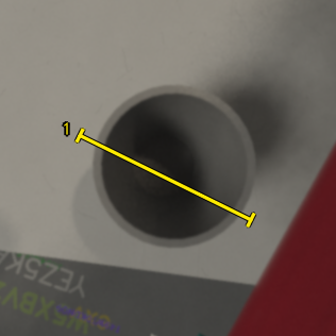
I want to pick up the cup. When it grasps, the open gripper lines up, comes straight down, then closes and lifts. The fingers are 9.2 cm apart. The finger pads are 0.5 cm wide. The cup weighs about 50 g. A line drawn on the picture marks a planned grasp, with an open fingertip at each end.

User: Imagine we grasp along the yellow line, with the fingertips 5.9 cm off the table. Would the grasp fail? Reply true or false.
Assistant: false
